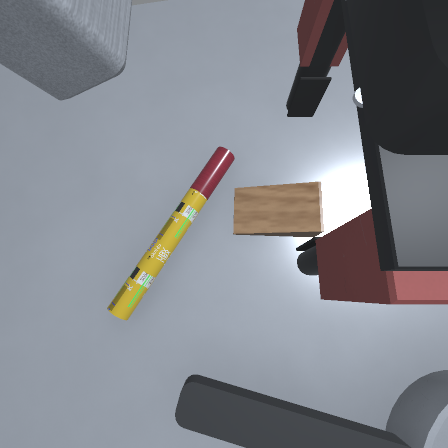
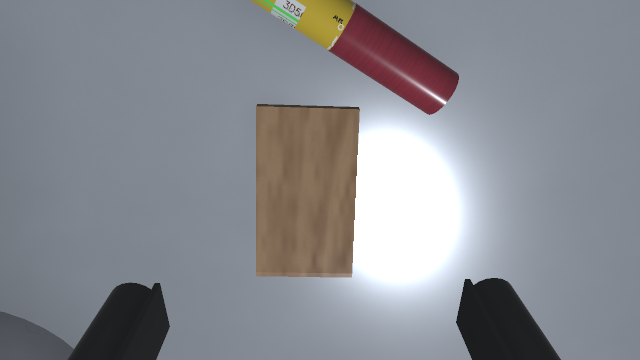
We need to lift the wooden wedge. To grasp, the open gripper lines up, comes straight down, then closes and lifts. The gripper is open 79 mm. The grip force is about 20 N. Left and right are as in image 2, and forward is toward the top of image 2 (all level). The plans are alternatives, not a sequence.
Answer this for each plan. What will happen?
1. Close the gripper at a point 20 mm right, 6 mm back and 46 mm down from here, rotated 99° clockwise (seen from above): A finger hits the marker on the way in.
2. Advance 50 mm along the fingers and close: It's held firmly, and lifts cleanly.
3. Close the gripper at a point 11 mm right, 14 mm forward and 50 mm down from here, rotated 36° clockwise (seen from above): It slips out of the fingers as they lift.
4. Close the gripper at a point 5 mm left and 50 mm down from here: It's held firmly, and lifts cleanly.
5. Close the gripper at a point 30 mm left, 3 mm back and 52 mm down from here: A finger hits the wooden wedge on the way in.
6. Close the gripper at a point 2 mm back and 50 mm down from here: It's held firmly, and lifts cleanly.
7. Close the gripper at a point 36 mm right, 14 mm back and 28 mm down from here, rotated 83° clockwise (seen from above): The fingers miss it, and close on air.
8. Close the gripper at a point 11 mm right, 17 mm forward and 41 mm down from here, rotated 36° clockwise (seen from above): The fingers miss it, and close on air.
